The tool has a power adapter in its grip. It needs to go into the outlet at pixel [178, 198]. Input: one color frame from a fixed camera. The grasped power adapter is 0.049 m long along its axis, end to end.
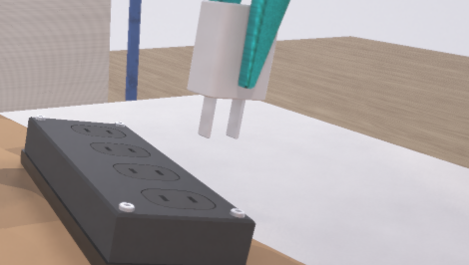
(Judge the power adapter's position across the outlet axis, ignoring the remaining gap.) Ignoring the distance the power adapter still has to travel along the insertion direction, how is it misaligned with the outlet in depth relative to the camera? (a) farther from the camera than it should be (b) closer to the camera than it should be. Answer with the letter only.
b
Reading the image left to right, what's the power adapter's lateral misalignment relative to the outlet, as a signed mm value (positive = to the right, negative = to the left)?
+10 mm
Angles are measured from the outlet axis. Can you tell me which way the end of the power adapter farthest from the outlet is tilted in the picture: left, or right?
Left
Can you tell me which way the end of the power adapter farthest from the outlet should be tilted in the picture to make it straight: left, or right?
Right
